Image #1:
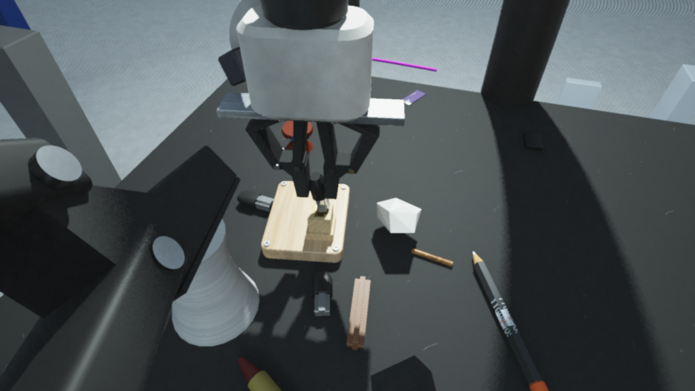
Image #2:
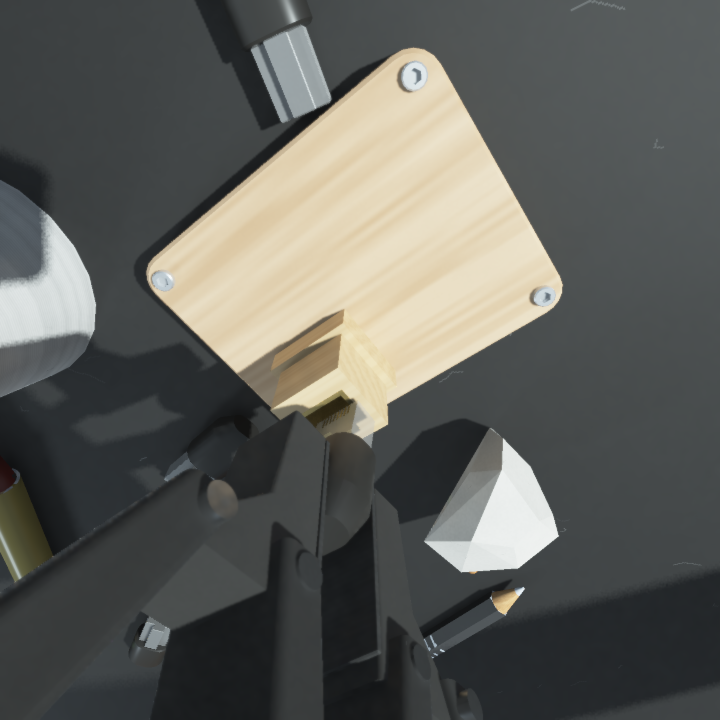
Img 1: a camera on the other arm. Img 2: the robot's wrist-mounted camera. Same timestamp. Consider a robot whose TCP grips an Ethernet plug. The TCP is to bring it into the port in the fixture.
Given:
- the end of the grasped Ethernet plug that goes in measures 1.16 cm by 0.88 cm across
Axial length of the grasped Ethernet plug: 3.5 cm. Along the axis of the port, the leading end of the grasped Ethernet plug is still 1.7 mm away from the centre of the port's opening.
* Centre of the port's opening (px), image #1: (320, 211)
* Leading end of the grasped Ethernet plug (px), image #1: (323, 207)
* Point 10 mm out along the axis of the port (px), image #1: (319, 202)
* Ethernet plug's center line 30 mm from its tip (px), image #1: (316, 181)
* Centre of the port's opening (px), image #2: (329, 417)
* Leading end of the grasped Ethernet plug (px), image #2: (346, 421)
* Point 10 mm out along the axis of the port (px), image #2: (326, 445)
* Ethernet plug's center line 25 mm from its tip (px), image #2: (329, 494)
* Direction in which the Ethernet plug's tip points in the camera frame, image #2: [0.10, -0.42, 0.90]
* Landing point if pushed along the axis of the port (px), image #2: (346, 417)
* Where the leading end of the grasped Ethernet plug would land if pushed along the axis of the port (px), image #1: (323, 208)
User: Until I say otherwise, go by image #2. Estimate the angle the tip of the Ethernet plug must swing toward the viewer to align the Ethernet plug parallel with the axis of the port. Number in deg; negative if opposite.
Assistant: +6
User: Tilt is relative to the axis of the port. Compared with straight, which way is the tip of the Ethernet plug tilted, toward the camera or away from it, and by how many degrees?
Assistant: Away from the camera, 6°
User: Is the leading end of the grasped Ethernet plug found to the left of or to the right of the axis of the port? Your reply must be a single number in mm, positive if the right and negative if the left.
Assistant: +3.9
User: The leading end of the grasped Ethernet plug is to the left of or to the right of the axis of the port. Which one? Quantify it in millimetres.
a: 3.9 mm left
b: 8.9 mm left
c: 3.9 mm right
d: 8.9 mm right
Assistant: c
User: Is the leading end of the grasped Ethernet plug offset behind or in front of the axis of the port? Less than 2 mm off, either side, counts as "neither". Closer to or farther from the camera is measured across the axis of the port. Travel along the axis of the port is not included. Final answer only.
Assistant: neither
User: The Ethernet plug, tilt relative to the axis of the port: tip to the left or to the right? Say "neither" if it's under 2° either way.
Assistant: Right
